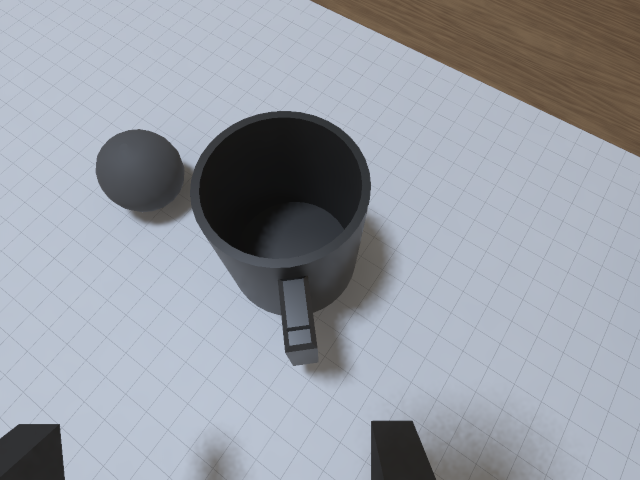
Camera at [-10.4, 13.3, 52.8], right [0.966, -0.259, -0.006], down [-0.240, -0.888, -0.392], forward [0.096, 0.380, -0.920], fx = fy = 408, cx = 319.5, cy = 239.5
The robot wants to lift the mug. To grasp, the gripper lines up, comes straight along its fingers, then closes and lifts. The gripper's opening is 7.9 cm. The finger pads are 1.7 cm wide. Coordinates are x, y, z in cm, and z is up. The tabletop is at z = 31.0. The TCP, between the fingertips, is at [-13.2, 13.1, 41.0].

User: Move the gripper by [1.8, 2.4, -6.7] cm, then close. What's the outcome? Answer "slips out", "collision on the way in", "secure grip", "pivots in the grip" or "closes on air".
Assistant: secure grip

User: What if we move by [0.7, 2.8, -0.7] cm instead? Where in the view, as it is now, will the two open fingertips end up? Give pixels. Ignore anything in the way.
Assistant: [99, 343] and [360, 341]

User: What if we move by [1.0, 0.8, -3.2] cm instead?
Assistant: [149, 410] and [382, 408]

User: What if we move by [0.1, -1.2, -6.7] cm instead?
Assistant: [165, 471] and [364, 469]

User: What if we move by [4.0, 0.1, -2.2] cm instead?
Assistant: [234, 407] and [483, 404]

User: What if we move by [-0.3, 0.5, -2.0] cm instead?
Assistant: [89, 432] and [348, 430]

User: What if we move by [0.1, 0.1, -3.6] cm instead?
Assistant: [128, 439] and [361, 437]
